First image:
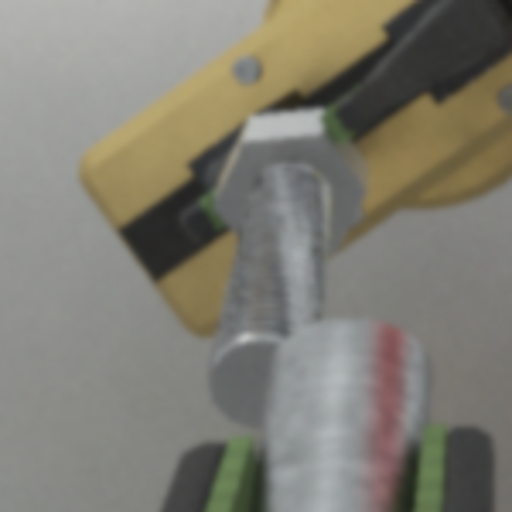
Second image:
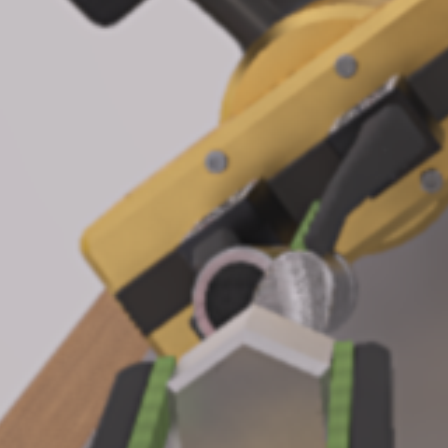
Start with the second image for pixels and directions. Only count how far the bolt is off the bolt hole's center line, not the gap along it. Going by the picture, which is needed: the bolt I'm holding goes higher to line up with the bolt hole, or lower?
lower
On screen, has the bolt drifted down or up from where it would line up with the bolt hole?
Up
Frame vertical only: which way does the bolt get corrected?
Toward the bottom
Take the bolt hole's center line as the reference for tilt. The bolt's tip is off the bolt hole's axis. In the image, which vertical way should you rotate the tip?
Down
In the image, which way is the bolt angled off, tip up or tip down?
Tip up
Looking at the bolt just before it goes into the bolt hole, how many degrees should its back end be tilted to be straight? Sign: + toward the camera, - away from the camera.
-13°
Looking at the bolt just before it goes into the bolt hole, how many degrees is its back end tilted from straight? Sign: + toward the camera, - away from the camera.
+13°
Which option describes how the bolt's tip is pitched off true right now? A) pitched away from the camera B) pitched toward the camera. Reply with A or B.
A
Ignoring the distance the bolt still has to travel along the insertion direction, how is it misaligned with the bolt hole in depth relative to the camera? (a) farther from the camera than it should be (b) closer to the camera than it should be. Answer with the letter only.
b
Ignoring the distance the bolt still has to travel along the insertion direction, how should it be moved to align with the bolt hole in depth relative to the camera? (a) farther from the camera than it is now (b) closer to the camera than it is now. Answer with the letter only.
a
